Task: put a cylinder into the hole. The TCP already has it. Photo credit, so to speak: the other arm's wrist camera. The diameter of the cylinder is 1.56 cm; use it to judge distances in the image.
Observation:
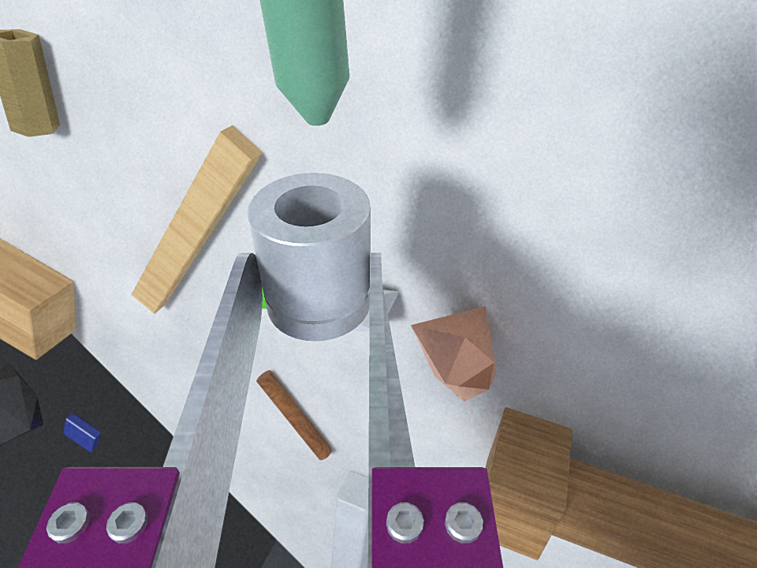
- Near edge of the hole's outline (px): (310, 226)
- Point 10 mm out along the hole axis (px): (305, 166)
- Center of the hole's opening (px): (309, 205)
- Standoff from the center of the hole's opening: 15.8 mm
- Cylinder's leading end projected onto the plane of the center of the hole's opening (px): (322, 181)
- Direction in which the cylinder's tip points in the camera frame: [0.05, 0.71, 0.70]
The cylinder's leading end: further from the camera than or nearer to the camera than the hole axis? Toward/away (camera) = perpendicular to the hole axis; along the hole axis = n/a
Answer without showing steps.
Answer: Further
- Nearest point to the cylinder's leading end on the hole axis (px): (302, 142)
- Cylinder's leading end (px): (318, 120)
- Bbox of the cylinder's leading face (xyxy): [306, 114, 329, 125]
